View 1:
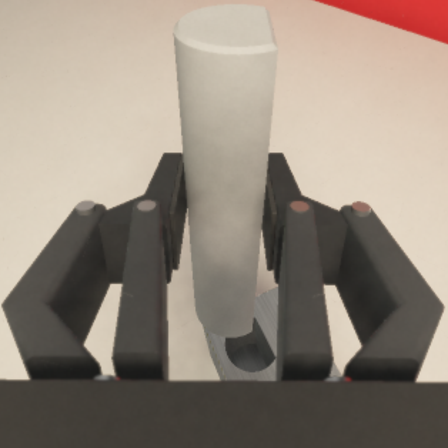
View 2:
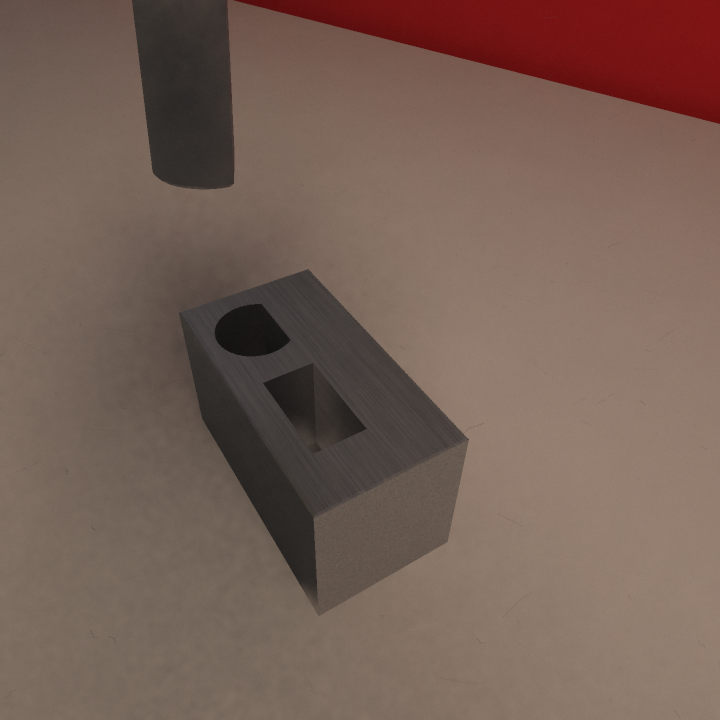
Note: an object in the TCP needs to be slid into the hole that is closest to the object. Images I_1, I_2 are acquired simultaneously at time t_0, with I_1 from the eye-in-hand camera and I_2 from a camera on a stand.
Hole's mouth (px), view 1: (251, 343)
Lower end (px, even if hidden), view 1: (230, 305)
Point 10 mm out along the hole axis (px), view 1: (251, 337)
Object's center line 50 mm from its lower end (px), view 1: (232, 229)
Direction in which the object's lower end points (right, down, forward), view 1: [0.00, 0.76, 0.65]
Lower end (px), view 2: (205, 172)
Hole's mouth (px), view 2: (255, 329)
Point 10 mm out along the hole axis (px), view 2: (252, 309)
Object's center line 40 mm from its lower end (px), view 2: (194, 30)
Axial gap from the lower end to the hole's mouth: 72.2 mm
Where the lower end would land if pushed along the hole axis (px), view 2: (231, 344)
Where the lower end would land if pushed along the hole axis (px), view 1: (236, 357)

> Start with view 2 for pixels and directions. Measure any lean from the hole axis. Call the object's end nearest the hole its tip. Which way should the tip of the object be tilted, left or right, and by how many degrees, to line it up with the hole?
Right, 4 degrees

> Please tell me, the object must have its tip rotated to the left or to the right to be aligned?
To the right.

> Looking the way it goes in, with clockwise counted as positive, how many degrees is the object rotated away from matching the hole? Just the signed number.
+24

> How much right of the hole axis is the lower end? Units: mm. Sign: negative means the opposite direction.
-9.7

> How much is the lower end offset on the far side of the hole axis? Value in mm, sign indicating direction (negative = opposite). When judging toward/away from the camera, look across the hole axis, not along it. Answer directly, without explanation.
-7.2

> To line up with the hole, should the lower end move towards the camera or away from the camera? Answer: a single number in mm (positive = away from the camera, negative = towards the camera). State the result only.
7.2

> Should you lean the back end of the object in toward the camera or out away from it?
toward

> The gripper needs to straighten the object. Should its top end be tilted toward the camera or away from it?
toward

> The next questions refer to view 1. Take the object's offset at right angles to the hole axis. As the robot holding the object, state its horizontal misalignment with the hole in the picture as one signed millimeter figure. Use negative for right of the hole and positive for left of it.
+9.4 mm

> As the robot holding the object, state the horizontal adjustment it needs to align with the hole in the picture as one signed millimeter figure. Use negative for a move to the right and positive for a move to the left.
-9.4 mm
